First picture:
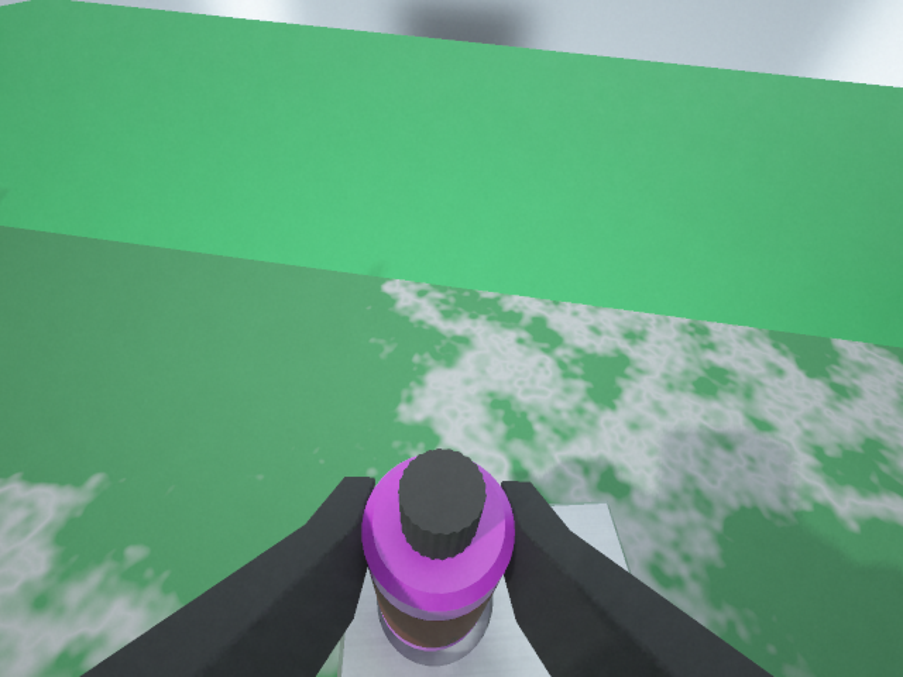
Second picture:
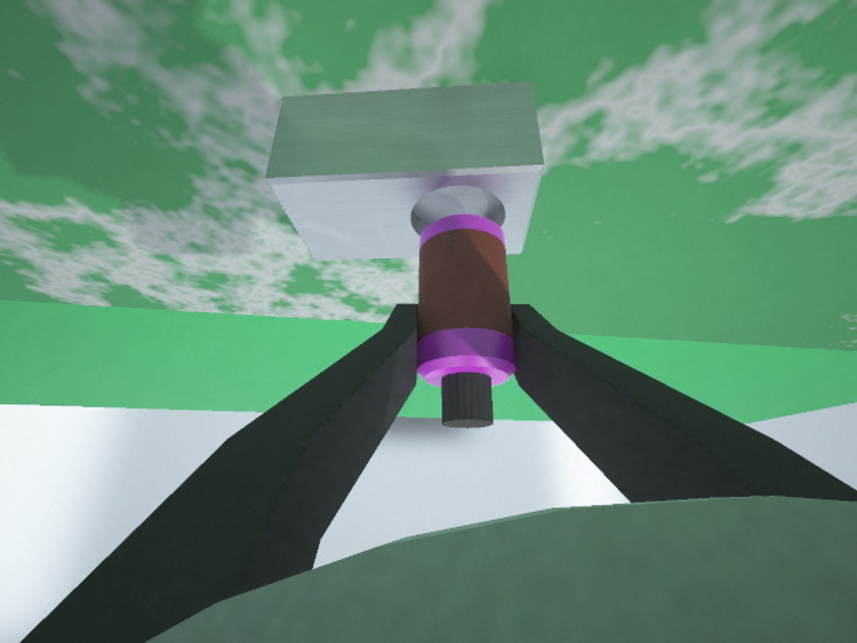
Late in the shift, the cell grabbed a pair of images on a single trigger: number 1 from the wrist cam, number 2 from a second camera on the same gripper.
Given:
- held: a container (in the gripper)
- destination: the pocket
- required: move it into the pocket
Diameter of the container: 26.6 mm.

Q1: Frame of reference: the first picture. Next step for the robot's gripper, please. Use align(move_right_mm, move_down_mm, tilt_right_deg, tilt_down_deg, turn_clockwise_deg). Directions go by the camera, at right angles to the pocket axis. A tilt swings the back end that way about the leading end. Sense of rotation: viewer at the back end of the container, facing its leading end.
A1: align(1.1, -0.1, 0, 0, 0)
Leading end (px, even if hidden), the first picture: (432, 586)
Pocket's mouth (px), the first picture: (435, 593)
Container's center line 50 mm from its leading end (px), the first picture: (440, 509)
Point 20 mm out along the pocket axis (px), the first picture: (438, 571)
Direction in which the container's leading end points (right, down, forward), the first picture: [-0.06, 0.69, 0.73]
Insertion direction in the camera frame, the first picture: [-0.06, 0.69, 0.73]
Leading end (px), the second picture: (461, 236)
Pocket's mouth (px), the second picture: (457, 219)
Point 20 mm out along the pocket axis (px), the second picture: (459, 272)
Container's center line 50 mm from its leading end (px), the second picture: (466, 392)
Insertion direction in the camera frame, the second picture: [0.01, -0.91, 0.41]
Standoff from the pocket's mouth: 7 mm
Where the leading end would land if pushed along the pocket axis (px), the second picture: (460, 219)
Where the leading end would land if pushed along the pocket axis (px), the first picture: (431, 593)
